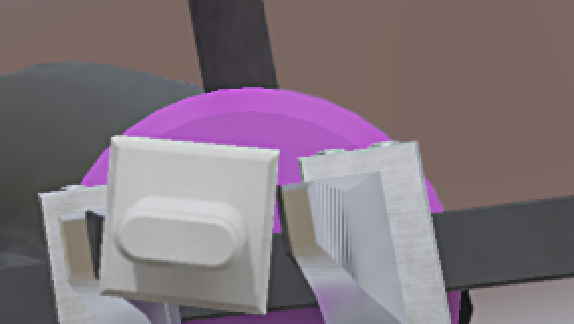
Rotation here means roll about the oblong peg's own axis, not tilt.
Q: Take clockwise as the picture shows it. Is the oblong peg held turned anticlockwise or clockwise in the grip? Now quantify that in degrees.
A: Clockwise, 14°
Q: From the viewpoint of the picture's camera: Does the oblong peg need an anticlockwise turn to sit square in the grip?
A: Yes
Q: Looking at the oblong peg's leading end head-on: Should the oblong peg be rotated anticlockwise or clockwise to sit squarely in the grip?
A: Anticlockwise
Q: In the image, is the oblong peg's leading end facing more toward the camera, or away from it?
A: Toward
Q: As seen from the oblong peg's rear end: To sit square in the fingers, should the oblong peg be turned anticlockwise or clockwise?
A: Clockwise
